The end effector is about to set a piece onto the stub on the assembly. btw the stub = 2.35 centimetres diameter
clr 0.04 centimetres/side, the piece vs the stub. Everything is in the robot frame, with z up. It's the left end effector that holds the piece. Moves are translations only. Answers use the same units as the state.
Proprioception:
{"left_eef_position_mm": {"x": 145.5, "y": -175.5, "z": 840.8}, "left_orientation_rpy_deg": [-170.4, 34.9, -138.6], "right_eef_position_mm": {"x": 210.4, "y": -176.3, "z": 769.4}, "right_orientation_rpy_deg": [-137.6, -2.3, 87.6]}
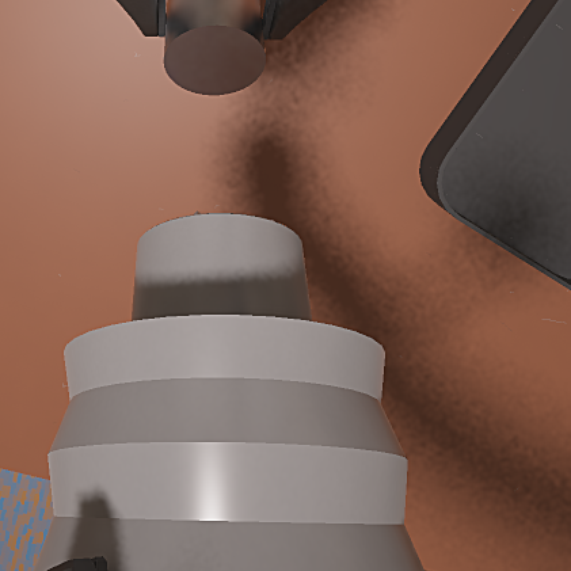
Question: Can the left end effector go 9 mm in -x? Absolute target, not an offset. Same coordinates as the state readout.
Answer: {"x": 136.5, "y": -175.5, "z": 840.8}
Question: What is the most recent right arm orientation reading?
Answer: [-137.6, -2.3, 87.6]
